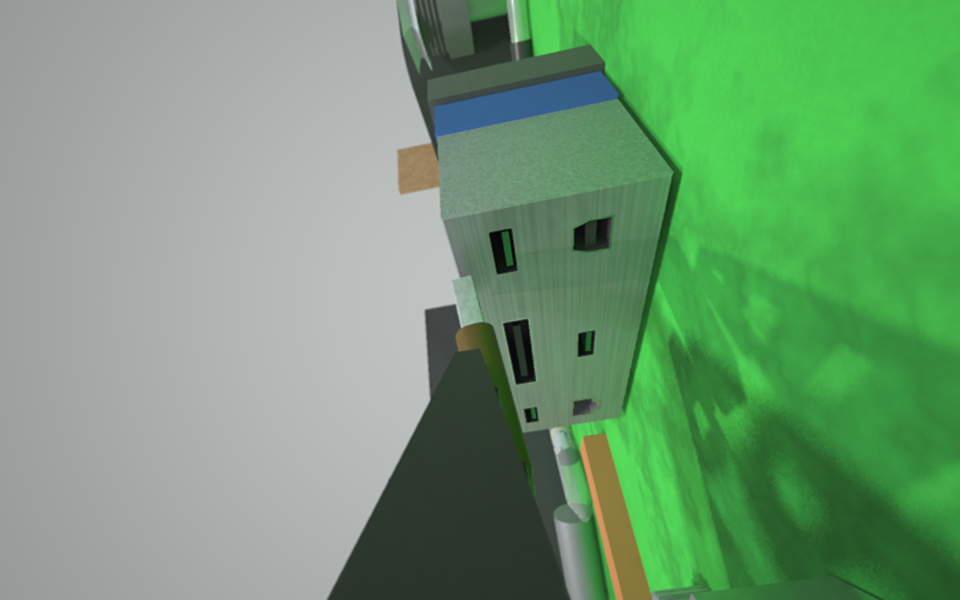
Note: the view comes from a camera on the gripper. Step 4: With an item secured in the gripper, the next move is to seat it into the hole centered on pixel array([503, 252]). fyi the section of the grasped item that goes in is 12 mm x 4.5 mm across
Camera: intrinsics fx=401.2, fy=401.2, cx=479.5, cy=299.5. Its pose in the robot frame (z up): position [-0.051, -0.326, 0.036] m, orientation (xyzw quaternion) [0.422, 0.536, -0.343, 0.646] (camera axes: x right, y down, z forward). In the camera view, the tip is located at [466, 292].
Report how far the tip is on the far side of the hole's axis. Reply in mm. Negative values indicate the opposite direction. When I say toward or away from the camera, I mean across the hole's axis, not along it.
7.0
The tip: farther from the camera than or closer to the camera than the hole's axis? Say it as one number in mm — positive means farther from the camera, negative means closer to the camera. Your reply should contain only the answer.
7.0
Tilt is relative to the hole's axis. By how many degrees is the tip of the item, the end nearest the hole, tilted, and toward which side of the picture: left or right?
7° to the left
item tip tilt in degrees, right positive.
-7
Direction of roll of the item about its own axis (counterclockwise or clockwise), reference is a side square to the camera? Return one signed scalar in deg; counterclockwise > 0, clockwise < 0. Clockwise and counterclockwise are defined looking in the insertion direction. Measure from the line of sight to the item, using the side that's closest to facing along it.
2
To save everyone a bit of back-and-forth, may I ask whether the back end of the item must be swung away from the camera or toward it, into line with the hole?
Toward
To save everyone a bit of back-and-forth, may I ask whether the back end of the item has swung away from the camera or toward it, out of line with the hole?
Away
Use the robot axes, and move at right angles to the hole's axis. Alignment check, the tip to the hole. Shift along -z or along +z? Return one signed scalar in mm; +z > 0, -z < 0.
-9.6
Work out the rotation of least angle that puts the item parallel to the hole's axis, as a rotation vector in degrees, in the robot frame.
[5, -3, 10]
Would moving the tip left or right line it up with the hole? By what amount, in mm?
9.2 mm right
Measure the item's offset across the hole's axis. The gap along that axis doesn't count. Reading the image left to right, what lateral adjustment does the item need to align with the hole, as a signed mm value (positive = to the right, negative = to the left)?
+9.2 mm
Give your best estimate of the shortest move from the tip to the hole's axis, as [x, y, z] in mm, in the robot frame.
[-5.8, 2.7, -9.6]
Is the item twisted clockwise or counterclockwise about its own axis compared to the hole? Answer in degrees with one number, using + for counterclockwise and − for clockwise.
0
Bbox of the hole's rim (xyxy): [488, 227, 518, 274]
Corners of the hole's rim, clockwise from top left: [488, 232], [512, 227], [518, 270], [496, 274]
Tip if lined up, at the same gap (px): [506, 263]
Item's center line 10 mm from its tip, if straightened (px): [469, 328]
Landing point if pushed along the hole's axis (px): [465, 281]
